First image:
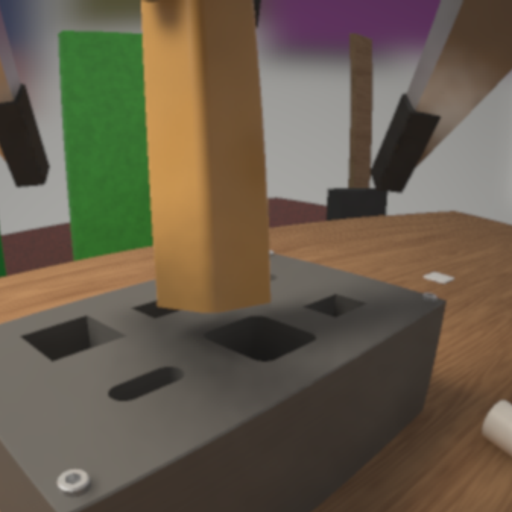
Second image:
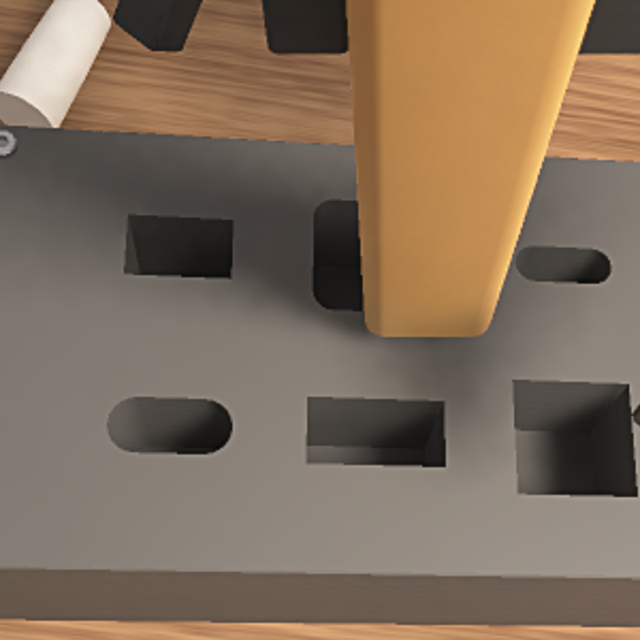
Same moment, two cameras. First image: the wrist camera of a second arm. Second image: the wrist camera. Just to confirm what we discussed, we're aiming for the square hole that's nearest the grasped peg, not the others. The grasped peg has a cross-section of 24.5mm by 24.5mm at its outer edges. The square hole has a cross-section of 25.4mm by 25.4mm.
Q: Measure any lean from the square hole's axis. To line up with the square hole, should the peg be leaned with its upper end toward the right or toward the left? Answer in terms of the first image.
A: Its upper end should be leaned toward the right.
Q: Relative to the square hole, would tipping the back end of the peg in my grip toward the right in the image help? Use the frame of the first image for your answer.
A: Yes
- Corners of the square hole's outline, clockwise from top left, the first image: (197, 335), (256, 313), (322, 337), (264, 364)
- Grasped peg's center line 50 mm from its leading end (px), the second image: (440, 160)
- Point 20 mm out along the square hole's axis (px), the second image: (385, 201)
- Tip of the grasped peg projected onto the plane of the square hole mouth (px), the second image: (420, 299)
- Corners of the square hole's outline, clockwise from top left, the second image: (313, 198), (434, 204), (437, 314), (312, 309)
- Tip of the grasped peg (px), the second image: (427, 275)
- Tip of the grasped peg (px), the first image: (213, 303)
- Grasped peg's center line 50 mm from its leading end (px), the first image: (205, 124)
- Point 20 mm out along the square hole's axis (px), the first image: (262, 268)
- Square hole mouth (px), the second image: (375, 255)
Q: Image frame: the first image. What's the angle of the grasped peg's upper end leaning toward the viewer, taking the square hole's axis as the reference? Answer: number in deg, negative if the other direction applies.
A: -11
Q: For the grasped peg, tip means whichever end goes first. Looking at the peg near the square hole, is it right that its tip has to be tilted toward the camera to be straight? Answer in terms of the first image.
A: No
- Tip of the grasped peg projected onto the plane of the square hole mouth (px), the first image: (214, 335)
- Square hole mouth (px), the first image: (260, 336)
